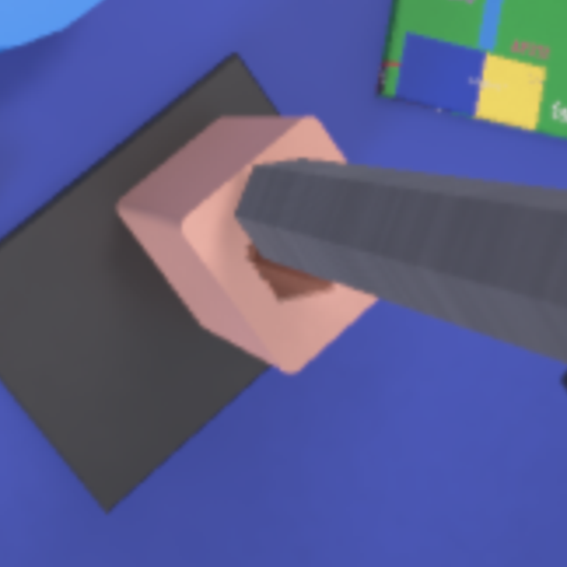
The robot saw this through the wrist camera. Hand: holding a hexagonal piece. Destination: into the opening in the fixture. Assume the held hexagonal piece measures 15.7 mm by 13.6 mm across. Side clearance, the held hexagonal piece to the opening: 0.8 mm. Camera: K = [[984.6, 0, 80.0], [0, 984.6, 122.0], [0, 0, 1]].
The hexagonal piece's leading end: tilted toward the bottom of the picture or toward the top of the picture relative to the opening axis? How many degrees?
0.8° up
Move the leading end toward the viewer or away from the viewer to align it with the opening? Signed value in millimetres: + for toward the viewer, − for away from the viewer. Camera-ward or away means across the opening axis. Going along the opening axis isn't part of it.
-6.5
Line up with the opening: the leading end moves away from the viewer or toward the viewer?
away
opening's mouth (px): (300, 244)
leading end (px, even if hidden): (279, 206)
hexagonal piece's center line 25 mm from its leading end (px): (374, 228)
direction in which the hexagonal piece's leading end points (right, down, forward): [-0.27, -0.02, 0.96]
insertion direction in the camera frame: [-0.26, -0.01, 0.97]
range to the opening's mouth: 15.3 cm
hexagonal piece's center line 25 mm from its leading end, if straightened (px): (372, 225)
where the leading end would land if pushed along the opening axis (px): (269, 204)
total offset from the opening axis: 8.0 mm
